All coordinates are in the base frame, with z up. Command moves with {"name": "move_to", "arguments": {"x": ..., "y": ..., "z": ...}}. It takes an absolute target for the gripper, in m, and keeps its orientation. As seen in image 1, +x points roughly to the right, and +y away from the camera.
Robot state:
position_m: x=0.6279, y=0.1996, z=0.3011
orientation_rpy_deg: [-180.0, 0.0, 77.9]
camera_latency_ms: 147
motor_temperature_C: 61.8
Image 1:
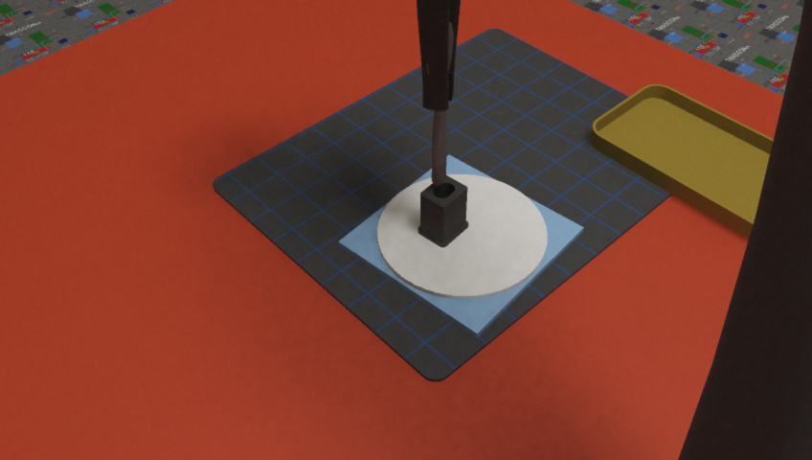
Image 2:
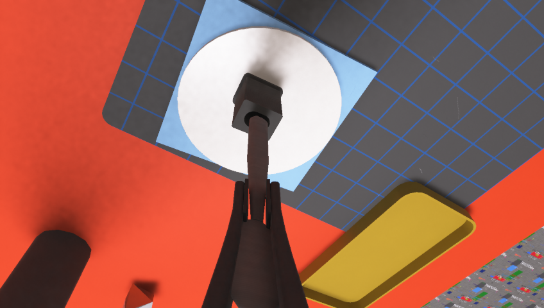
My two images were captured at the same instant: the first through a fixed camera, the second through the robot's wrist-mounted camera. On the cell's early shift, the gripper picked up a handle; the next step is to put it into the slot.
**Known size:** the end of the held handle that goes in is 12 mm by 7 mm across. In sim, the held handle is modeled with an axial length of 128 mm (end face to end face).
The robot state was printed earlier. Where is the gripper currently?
x=0.6279, y=0.1996, z=0.3011
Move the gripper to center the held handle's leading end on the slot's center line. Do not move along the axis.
{"name": "move_to", "arguments": {"x": 0.6318, "y": 0.1978, "z": 0.3011}}
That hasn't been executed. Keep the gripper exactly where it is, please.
{"name": "move_to", "arguments": {"x": 0.6279, "y": 0.1996, "z": 0.3011}}
